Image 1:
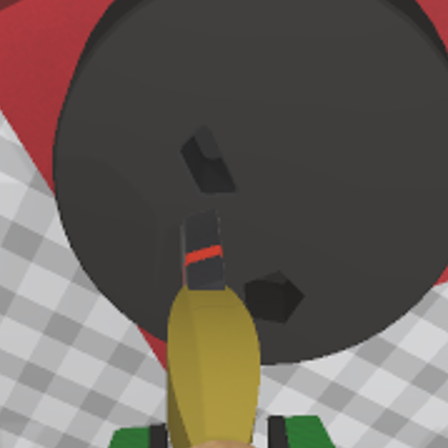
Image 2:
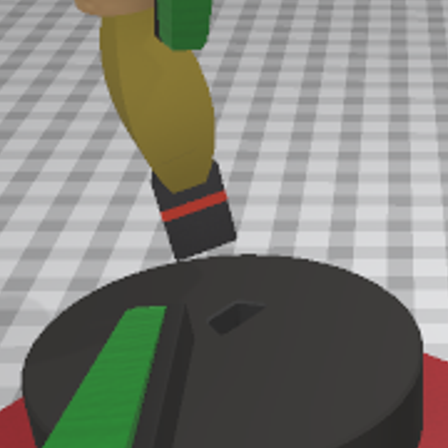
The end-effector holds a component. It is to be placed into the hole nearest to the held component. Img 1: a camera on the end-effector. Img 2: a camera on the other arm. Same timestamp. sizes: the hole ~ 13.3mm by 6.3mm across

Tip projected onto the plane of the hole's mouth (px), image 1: (203,189)
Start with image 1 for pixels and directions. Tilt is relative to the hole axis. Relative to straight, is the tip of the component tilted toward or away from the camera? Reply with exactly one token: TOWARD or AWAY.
TOWARD
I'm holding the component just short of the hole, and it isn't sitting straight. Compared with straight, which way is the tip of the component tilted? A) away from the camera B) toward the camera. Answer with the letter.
B
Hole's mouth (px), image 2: (233,314)
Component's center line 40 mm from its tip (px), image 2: (148,56)
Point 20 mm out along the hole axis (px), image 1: (201,222)
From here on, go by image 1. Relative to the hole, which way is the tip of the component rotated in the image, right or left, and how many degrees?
Left, 6.6 degrees
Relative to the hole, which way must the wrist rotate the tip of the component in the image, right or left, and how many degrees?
Right, 6.6 degrees
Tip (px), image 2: (202,243)
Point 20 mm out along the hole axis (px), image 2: (223,228)
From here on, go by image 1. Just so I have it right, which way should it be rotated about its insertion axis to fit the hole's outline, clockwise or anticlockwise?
Anticlockwise
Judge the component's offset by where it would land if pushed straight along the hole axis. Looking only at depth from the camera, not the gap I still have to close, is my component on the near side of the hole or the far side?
It's on the far side.
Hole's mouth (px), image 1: (206,166)
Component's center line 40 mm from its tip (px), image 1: (214,417)
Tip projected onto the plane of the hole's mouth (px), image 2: (212,319)
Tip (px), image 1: (198,238)
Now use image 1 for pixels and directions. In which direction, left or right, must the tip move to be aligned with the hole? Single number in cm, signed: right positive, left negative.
0.0
